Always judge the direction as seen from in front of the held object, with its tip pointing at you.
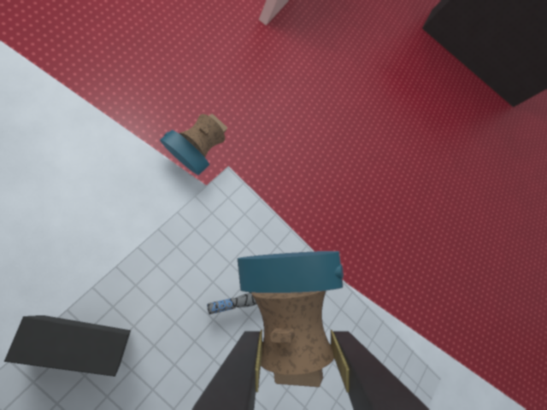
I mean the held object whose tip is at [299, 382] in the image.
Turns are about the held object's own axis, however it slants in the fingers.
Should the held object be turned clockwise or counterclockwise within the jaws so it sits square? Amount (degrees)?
Clockwise, 19°
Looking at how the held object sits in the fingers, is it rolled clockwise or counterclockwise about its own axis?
Counterclockwise
